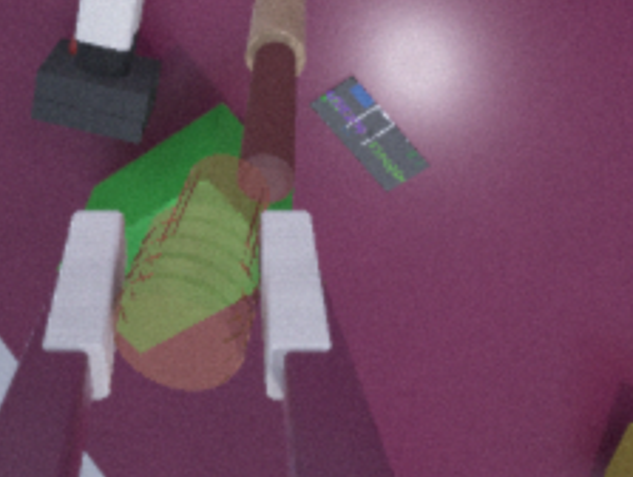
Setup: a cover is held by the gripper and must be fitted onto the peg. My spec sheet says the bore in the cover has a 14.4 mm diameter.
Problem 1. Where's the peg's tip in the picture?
(265,184)
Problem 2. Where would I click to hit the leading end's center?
(228,188)
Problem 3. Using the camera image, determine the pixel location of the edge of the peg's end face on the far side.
(262,201)
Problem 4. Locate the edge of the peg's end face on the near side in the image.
(267,167)
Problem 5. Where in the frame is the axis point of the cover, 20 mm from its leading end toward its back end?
(204,257)
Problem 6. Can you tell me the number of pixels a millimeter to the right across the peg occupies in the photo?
4.4
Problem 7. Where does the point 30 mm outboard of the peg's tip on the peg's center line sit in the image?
(257,278)
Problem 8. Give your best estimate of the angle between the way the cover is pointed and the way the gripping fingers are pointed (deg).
14 degrees
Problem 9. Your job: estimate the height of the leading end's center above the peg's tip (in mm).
12.5 mm
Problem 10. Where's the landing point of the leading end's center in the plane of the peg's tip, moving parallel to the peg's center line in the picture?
(234,155)
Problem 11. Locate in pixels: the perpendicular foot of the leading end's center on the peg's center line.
(262,219)
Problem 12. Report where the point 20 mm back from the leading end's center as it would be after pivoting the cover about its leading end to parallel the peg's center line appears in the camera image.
(218,253)
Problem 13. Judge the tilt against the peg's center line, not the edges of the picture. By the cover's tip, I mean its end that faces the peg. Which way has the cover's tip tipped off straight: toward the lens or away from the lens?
Toward the lens, by 5°.
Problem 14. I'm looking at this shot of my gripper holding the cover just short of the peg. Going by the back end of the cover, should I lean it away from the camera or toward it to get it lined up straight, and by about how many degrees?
Toward the camera, 5°
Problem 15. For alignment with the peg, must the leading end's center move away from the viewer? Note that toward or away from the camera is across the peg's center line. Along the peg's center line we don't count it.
yes
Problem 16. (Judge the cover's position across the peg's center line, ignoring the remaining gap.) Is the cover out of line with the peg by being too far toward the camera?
Yes
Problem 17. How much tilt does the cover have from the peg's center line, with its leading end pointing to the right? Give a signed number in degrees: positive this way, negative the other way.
7
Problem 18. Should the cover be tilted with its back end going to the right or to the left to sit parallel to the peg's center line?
right
